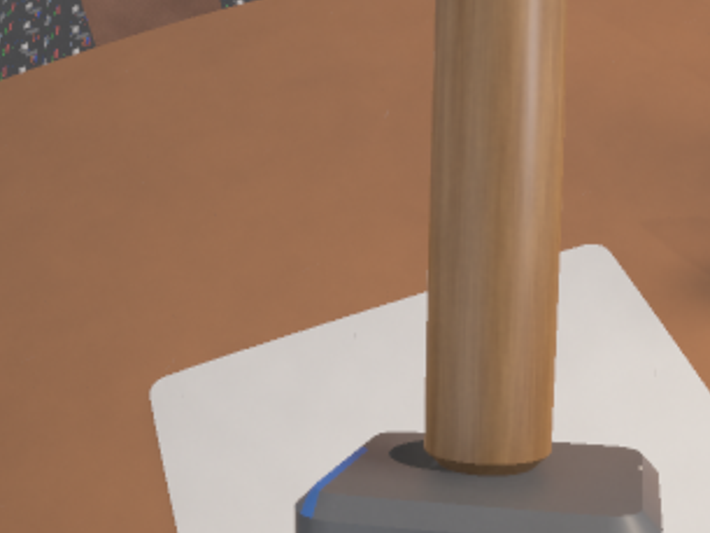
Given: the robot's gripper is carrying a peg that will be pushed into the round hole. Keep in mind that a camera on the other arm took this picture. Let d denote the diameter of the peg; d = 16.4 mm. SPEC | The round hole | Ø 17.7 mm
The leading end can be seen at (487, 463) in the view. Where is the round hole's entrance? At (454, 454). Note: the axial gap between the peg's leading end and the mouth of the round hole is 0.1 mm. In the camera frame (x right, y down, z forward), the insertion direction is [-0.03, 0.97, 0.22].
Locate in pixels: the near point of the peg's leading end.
(487, 476)
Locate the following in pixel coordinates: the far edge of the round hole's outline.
(456, 438)
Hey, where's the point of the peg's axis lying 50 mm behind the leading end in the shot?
(499, 70)
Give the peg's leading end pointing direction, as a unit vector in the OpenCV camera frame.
[-0.03, 0.97, 0.22]
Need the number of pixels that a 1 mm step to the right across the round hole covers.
7.4
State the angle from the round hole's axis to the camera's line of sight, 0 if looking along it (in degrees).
76°
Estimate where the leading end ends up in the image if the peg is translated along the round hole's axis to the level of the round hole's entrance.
(487, 464)
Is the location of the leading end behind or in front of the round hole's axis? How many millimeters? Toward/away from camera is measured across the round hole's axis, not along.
in front, 5 mm
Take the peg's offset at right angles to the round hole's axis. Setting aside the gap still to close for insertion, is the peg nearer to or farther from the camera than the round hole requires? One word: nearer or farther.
nearer
